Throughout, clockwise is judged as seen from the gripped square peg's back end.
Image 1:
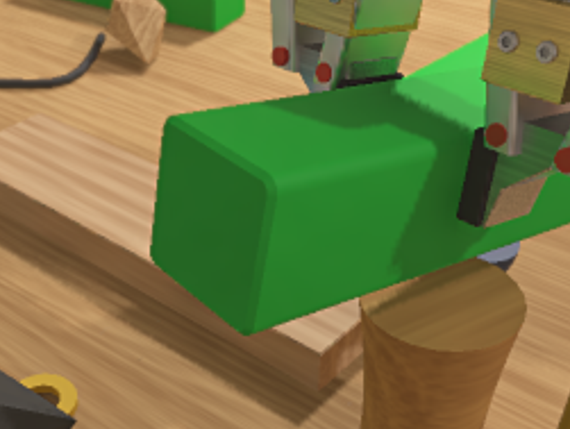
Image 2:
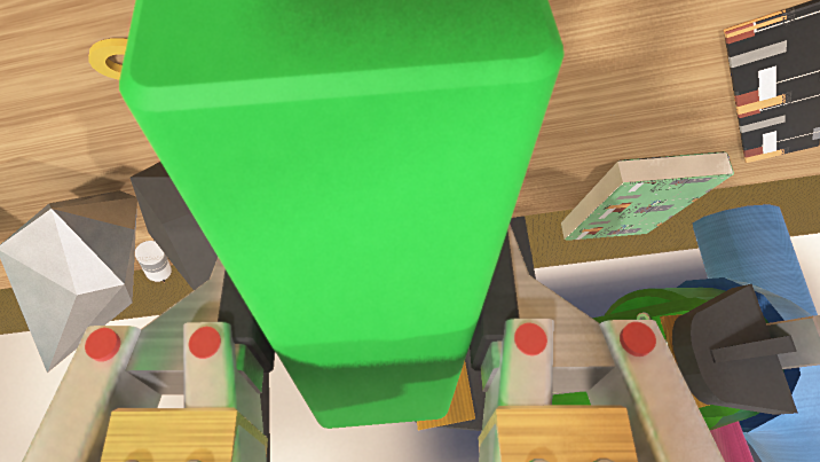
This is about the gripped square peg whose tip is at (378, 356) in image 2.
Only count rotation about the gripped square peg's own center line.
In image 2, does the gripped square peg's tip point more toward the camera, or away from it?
Away
